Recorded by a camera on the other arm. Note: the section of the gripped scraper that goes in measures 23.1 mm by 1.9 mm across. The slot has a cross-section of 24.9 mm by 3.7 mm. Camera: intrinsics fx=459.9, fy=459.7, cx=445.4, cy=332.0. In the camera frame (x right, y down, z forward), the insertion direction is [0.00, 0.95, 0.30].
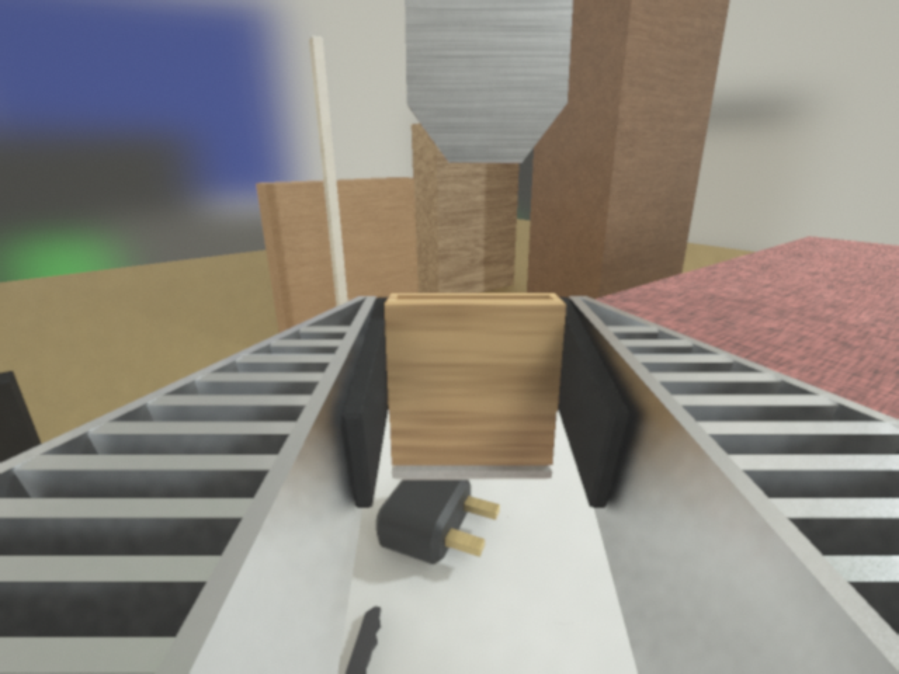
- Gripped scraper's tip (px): [485, 162]
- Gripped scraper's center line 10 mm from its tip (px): [486, 89]
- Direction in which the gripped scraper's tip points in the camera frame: [0.00, 0.97, 0.22]
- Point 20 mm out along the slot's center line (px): [476, 164]
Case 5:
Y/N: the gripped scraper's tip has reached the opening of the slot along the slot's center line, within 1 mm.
No
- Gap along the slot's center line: 20 mm
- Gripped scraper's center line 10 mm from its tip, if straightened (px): [487, 88]
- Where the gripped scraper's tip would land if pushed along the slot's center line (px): [482, 295]
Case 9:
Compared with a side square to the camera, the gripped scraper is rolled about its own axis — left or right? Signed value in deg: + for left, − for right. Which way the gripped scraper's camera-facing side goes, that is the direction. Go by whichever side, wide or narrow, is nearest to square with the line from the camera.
-5
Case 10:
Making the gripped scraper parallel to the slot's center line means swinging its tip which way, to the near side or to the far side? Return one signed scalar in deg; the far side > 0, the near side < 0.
4
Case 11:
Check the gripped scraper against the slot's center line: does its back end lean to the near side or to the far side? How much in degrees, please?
4° to the far side
